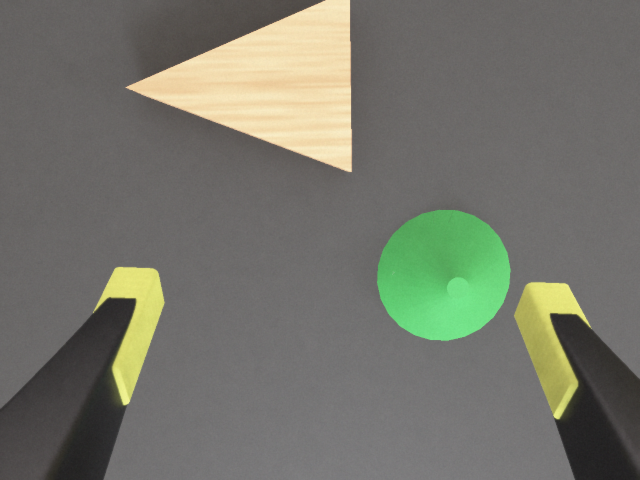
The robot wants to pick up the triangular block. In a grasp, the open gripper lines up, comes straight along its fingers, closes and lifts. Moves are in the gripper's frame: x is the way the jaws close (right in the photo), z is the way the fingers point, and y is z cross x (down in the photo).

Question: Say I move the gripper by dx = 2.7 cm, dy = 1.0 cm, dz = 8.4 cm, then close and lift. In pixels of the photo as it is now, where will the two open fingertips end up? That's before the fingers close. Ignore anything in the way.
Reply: (297, 153) and (516, 161)

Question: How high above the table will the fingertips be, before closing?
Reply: 0.4 cm

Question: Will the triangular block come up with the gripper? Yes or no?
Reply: No
